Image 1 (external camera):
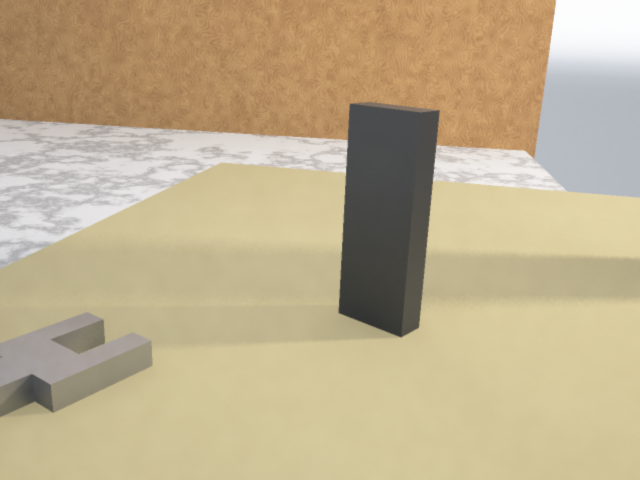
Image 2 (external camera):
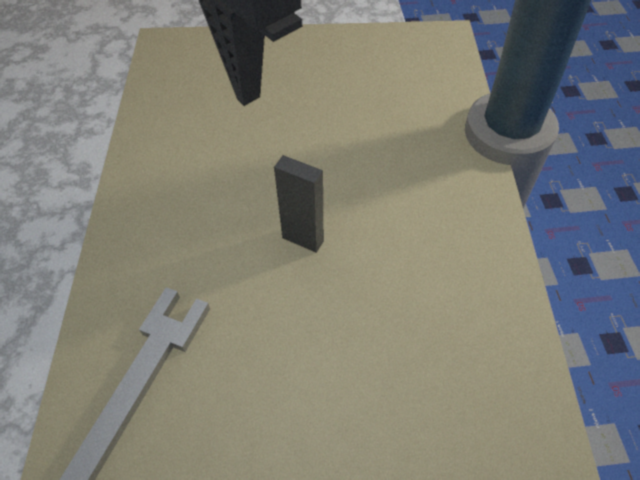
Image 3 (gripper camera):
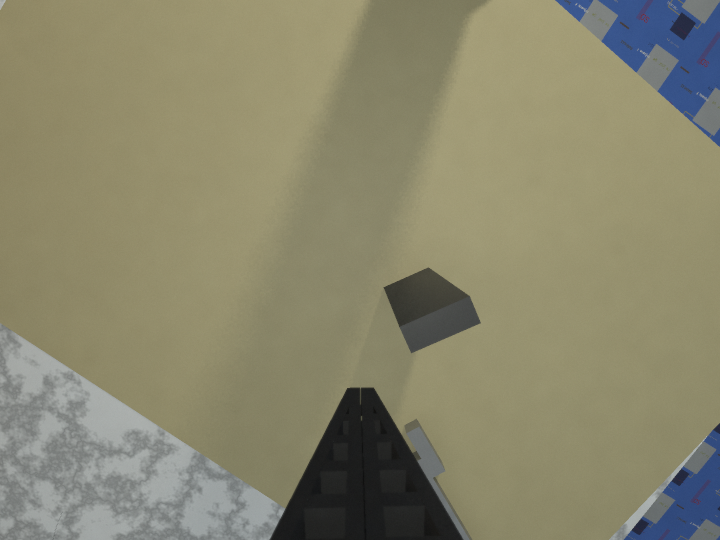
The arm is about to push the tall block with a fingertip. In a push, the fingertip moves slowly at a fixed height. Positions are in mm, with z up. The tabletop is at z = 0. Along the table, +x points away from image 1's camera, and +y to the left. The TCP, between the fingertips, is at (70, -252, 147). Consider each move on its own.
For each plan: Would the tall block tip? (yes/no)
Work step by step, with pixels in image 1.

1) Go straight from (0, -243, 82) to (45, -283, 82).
Center of mass: (385, 219)
Path: (302, 155) to (399, 140)
The push is 82 mm up, and the edge of the base is 7 mm past the center of mass.
Tipping takes table friction over about 0.1, and most tables have more.
Answer: yes

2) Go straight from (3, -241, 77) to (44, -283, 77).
Center of mass: (385, 219)
Path: (296, 168) to (397, 153)
The push is 77 mm up, and the edge of the base is 7 mm past the center of mass.
Tipping takes table friction over about 0.1, and most tables have more.
Answer: yes
